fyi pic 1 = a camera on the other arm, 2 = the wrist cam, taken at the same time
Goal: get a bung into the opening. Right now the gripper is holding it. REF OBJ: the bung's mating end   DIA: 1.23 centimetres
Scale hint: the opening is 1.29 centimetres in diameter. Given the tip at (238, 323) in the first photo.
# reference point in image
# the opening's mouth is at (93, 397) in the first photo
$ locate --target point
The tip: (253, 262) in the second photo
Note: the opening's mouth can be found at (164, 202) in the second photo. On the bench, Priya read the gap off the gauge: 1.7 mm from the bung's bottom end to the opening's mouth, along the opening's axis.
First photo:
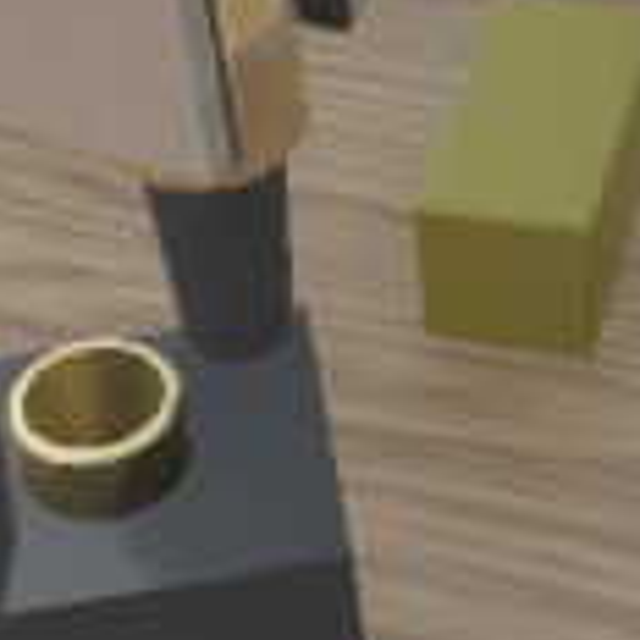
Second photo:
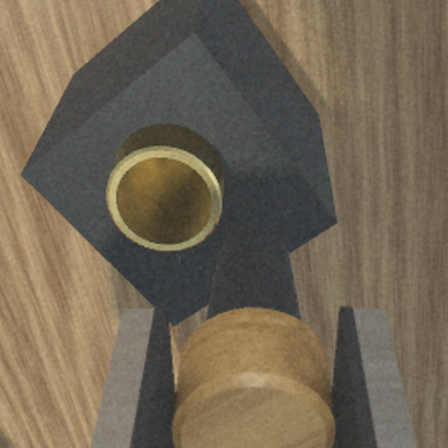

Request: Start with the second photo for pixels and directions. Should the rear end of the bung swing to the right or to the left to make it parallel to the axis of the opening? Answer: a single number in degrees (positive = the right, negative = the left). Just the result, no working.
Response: 0
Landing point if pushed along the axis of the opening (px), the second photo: (253, 255)
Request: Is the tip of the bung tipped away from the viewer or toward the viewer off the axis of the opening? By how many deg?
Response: 0 degrees
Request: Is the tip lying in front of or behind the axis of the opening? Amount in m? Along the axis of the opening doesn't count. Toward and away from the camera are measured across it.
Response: Behind, 0.0068 m
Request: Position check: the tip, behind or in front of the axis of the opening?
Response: Behind
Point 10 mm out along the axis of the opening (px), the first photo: (74, 316)
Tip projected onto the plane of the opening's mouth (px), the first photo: (240, 336)
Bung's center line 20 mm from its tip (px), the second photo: (253, 351)
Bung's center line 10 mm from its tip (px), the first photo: (225, 240)
